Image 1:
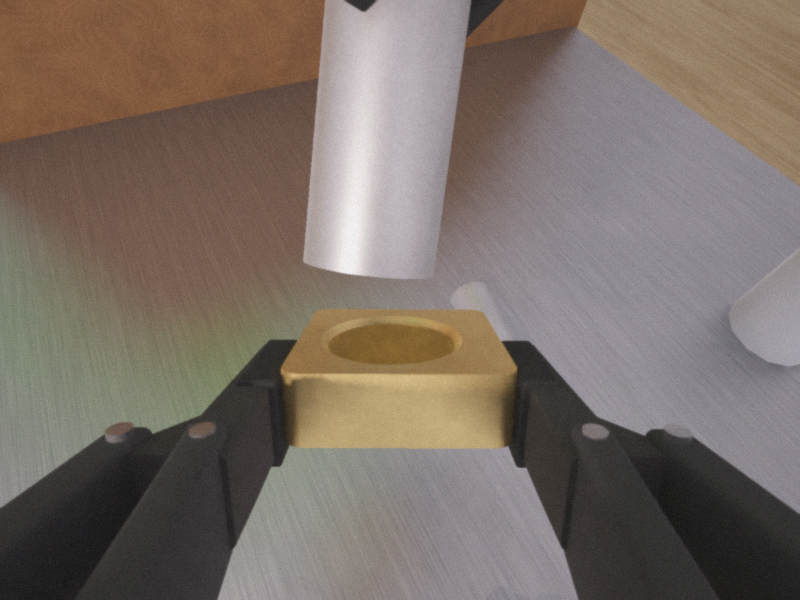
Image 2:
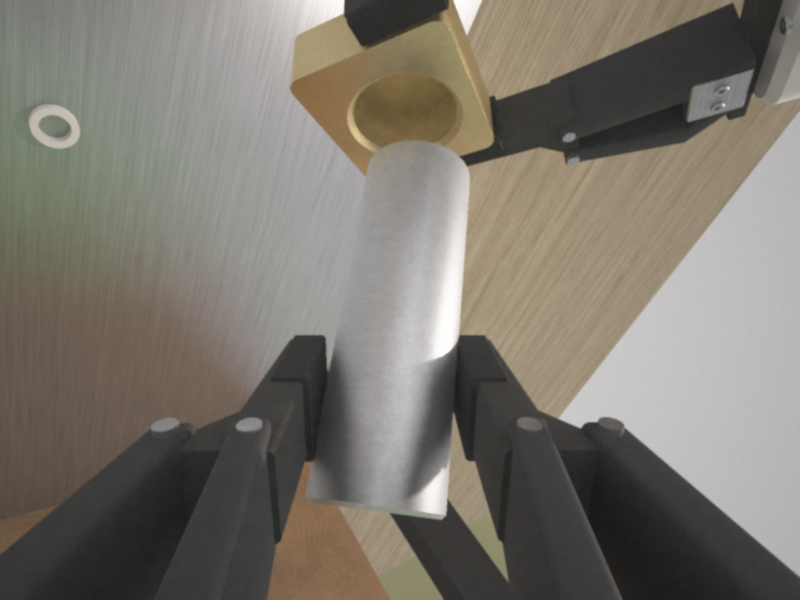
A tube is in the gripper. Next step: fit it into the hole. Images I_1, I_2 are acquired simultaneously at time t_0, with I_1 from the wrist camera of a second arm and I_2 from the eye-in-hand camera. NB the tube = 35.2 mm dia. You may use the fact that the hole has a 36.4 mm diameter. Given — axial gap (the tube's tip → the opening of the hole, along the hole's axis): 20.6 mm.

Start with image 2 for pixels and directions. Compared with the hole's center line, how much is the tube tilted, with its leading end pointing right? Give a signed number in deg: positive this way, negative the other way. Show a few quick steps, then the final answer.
Leading end at [418, 178]
50 mm back along its center line: [400, 310]
If it were straight, that would be at [422, 315]
The difference has a component of 21.3 px left
At about 3.31 px/mm, that's 21.3 / 3.31 = 6.4 mm
Its tail end leans asin(6.4 / 50) = 7° that way, so its leading end points right
Final answer: 7
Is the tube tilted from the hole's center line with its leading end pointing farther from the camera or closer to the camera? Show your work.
If it were straight, the tube would be seen about 54° from end-on
It's seen about 50° from end-on
Its tail end leans 54 - 50 = 4° closer to the camera, so its leading end points farther from the camera
Final answer: Farther
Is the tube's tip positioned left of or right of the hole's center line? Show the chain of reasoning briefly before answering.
Leading end at [418, 178], hole at [405, 120]
Gap along the axis ≈ 20.6 mm
Pushed straight in, it lands at [416, 130]
Its miss has a component of 11.1 px right
Scale that way ≈ 2.82 px/mm
Offset = 11.1 / 2.82 = 3.9 mm
Final answer: Right
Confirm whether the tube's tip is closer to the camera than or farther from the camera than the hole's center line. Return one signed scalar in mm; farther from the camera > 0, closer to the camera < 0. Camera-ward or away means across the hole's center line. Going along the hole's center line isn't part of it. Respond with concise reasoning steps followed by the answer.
Image 2: leading end at [418, 178], hole at [405, 120]
Image 1: leading end at [369, 267], hole at [391, 336]
Let g be the gap along the axis, d the offset away from image 2's camera, and s the offset to the right in image 2
s ≈ 3.9 mm
In image 2 it looks 18.5 mm out along the axis: 0.74 g + 0.67 d - 0.01 s = 18.5
In image 1 it looks -6.1 mm across the axis (right is positive): -0.92 d - 0.4 s = -6.1
Solving: g = 20.6 mm, d = 4.9 mm
Final answer: 4.9
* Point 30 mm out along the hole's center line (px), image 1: [391, 232]
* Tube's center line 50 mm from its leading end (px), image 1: [390, 71]
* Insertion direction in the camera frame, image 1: [-0.01, 0.96, 0.27]
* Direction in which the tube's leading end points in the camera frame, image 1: [-0.12, 0.98, 0.18]
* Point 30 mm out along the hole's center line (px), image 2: [406, 193]
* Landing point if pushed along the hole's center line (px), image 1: [370, 338]
